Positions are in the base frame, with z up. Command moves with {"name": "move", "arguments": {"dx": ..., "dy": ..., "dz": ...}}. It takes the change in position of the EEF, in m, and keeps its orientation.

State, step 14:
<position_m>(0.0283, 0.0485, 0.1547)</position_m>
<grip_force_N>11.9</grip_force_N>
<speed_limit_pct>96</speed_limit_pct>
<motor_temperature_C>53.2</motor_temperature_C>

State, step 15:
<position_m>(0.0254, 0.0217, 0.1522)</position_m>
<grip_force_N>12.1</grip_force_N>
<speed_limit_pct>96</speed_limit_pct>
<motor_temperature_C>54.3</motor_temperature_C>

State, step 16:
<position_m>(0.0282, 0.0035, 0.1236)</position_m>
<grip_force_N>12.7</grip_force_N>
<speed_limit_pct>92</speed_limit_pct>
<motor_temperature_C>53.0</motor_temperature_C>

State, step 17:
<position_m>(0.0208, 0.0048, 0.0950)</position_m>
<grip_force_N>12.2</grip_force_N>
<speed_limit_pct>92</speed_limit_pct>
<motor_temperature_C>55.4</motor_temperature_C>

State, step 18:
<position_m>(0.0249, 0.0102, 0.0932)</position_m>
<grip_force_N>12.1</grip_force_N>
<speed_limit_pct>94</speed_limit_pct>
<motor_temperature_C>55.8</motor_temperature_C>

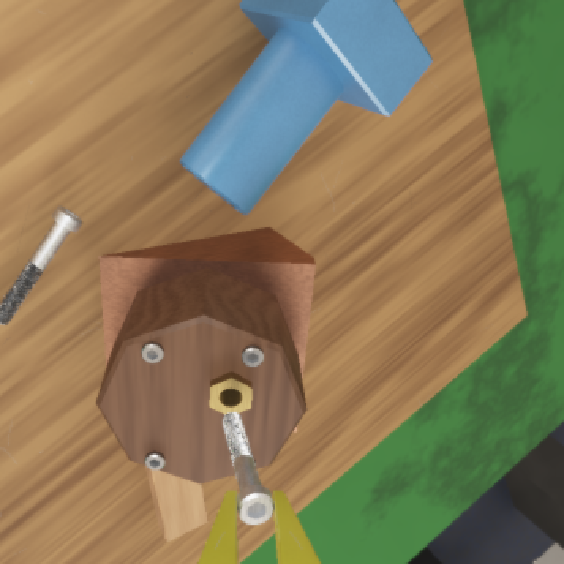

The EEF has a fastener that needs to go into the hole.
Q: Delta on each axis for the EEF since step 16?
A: (-0.0033, 0.0067, -0.0304)
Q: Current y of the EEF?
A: 0.0102
